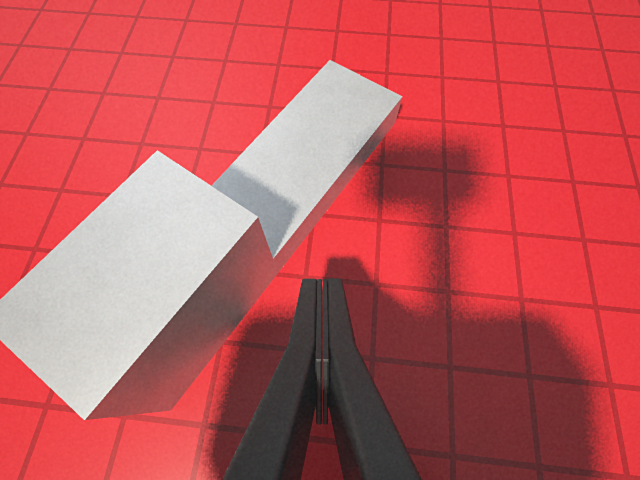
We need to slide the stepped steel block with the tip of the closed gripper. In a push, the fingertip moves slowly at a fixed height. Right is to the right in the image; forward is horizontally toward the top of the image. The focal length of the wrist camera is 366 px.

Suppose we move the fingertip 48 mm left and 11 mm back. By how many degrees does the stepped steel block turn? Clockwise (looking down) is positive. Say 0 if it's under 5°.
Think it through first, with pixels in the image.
The push goes from (322, 307) to (171, 343).
In the image, it goes mostly left.
The center of mass is at (221, 238). Projected to the push's height, it's at (218, 234).
The push's line passes below the center of mass.
Pushing left, below the center of mass, turns it clockwise.
Answer: 11

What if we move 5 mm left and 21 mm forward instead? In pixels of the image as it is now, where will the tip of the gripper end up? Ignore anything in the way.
(306, 247)
